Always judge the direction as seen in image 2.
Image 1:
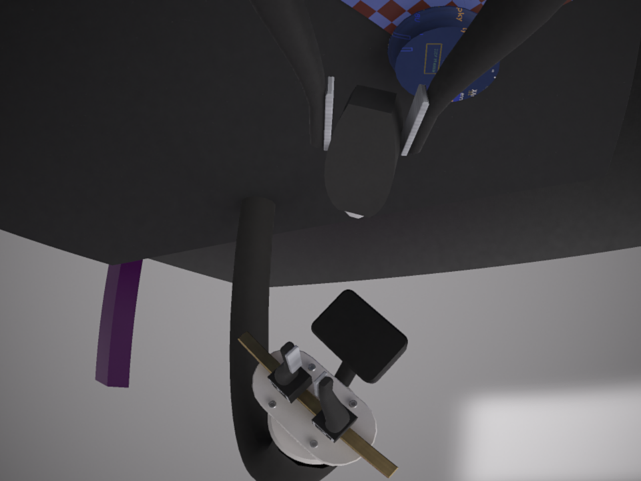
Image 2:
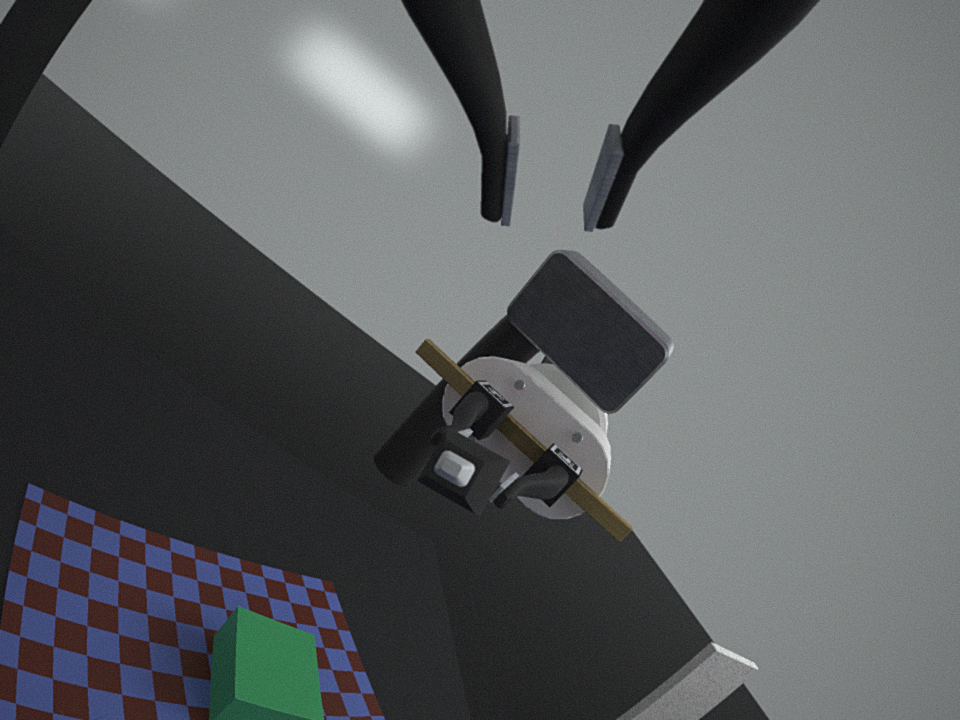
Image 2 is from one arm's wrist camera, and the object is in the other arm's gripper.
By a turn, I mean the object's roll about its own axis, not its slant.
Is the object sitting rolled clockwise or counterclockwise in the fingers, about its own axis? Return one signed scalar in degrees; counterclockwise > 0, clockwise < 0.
15
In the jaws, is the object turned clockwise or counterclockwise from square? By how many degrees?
15° counterclockwise
